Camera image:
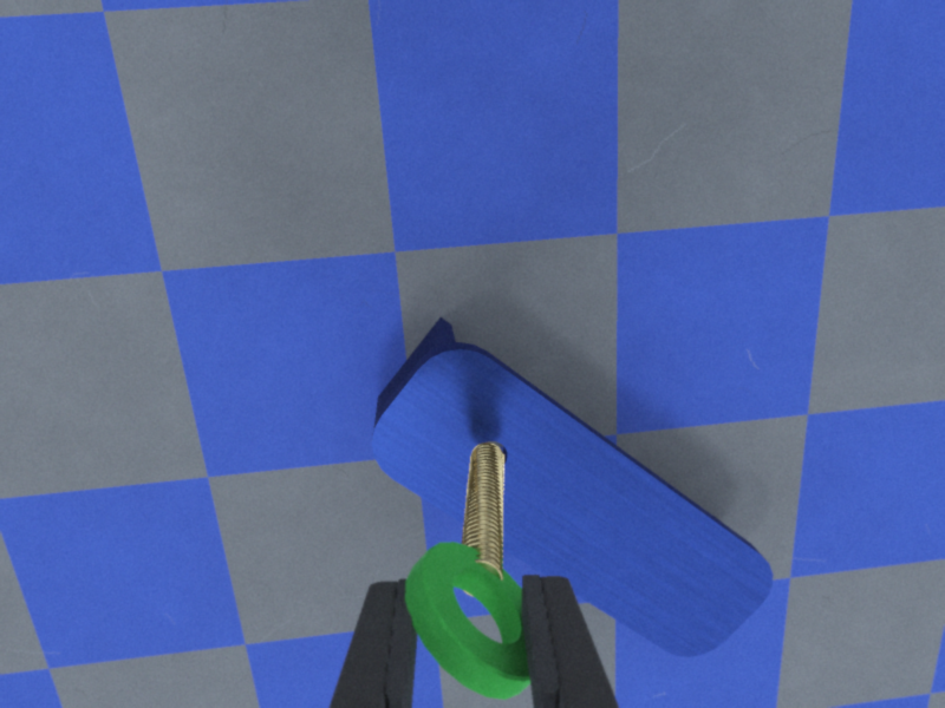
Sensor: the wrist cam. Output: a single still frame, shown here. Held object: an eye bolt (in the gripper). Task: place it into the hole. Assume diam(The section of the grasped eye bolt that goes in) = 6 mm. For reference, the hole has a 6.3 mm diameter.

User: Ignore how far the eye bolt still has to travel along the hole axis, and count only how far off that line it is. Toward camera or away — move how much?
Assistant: 3 mm away from the camera.

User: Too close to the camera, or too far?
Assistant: Too close.

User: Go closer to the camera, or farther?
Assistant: Farther.

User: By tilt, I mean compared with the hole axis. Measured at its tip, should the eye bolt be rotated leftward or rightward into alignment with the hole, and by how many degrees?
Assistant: Leftward, 8°

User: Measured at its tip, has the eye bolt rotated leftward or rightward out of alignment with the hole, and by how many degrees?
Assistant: Rightward, 8°

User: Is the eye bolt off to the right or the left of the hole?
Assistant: It's off to the left.

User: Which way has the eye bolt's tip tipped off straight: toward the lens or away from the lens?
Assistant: Away from the lens, by 2°.

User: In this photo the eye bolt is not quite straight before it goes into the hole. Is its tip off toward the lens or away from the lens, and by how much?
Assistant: Away from the lens, 2°
